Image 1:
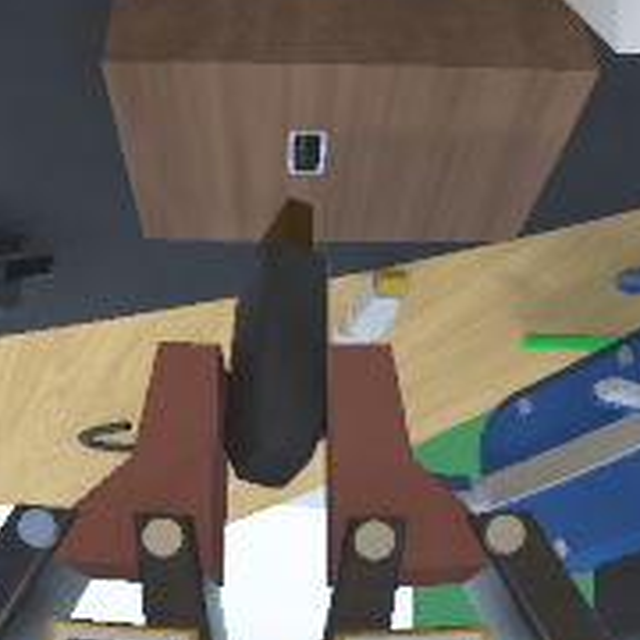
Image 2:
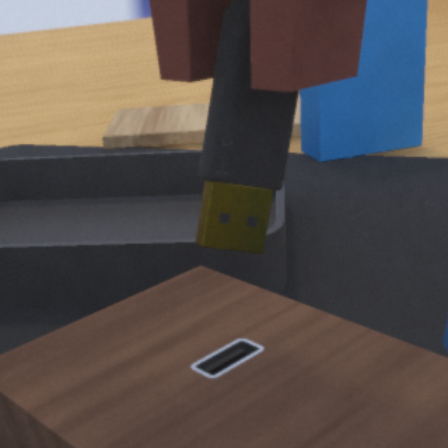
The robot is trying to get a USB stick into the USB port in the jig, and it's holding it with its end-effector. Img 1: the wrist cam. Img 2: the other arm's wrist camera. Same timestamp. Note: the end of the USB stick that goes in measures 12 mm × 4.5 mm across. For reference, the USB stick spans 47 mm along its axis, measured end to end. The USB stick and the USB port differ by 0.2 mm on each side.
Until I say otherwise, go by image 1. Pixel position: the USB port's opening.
(306, 153)

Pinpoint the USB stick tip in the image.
(284, 224)

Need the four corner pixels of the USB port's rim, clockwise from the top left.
(294, 133), (321, 133), (318, 171), (292, 171)

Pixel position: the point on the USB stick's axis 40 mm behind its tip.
(274, 421)

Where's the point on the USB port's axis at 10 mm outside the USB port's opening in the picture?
(307, 199)

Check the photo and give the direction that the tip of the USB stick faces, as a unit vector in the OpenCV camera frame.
[0.04, -0.57, 0.82]

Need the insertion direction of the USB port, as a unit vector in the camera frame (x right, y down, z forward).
[0.01, -0.81, 0.58]

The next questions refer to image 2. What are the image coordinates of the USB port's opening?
(227, 357)

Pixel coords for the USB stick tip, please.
(229, 248)

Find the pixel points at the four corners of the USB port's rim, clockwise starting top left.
(194, 366), (241, 340), (260, 348), (212, 376)

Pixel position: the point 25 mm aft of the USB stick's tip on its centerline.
(251, 112)

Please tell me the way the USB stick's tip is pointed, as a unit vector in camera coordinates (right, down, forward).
[-0.15, 0.98, 0.12]

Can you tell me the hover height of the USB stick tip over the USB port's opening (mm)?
18.7 mm

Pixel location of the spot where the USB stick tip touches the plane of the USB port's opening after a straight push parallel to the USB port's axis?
(234, 337)

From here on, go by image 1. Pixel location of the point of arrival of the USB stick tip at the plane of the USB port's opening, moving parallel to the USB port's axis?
(285, 133)

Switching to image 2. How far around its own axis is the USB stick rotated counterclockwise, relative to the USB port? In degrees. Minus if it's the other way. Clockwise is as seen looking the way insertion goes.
-26

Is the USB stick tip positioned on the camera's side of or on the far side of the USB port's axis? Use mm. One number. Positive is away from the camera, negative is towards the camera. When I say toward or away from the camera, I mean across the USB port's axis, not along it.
7.1

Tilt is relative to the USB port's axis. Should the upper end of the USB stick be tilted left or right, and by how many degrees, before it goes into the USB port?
Left, 13 degrees

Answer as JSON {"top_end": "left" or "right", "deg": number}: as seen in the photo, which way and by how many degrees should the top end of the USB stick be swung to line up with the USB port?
{"top_end": "left", "deg": 13}

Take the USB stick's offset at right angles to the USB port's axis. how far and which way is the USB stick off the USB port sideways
1.5 mm right

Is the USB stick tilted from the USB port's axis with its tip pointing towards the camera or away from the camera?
Towards

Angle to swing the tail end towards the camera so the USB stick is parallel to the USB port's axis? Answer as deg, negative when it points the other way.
15

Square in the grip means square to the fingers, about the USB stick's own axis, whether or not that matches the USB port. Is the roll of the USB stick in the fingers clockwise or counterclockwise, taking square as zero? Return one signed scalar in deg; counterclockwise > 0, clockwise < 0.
-29

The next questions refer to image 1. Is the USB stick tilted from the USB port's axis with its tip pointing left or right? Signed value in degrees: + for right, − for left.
1
